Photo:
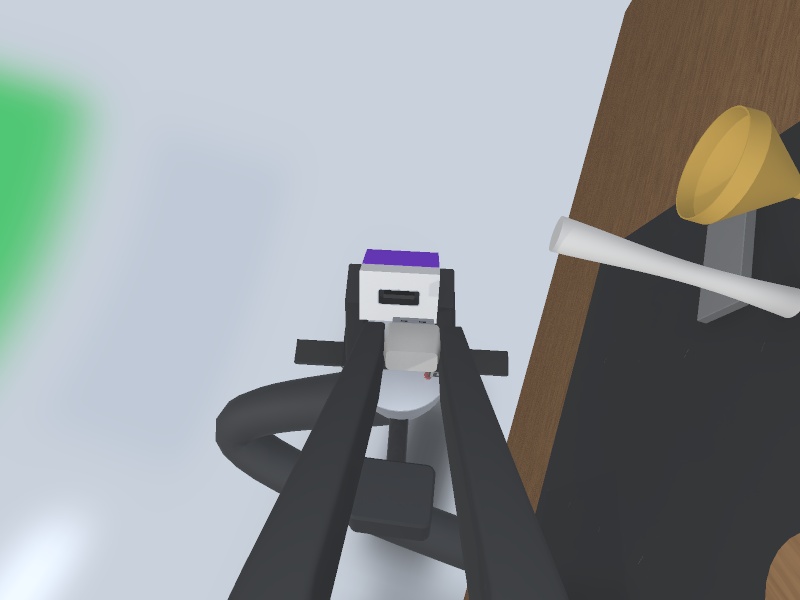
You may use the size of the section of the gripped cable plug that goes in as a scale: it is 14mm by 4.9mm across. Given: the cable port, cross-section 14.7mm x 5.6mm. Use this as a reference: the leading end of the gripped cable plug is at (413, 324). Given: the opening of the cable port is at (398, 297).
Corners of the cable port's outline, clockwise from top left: (378, 289), (419, 291), (418, 305), (378, 303)
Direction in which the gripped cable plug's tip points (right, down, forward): [0.05, -0.42, 0.91]
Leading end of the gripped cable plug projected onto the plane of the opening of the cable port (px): (413, 307)
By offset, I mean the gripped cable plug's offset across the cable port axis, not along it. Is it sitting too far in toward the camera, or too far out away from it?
Too far out away from it
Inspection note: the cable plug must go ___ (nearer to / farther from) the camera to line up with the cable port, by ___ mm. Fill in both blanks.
Nearer to, 3.3 mm
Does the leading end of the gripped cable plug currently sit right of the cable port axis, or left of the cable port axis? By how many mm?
Right, 5.8 mm
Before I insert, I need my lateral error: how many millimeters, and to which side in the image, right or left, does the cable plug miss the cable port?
5.8 mm, right
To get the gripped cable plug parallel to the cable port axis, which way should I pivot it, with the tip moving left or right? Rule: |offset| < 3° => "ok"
ok
